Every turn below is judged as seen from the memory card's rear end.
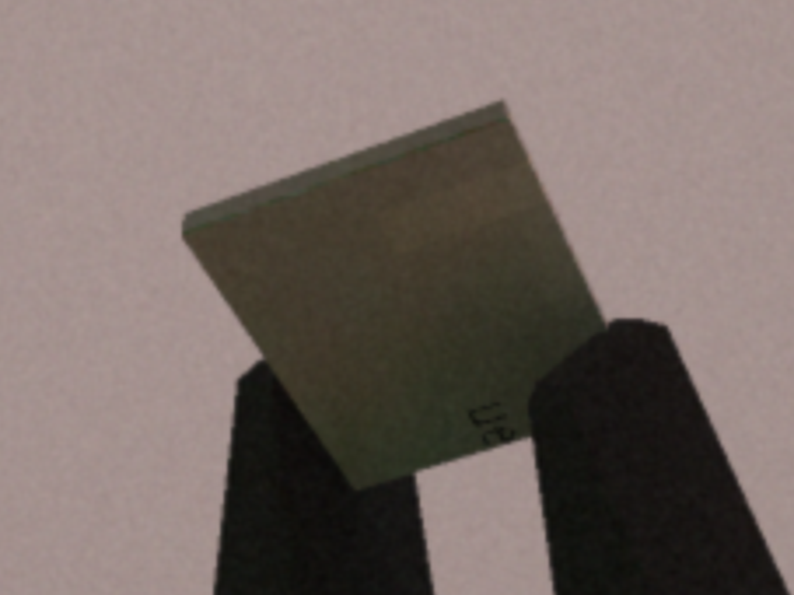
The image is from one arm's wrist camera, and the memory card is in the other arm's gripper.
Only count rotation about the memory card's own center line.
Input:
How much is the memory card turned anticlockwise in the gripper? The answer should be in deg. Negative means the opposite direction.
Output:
-27
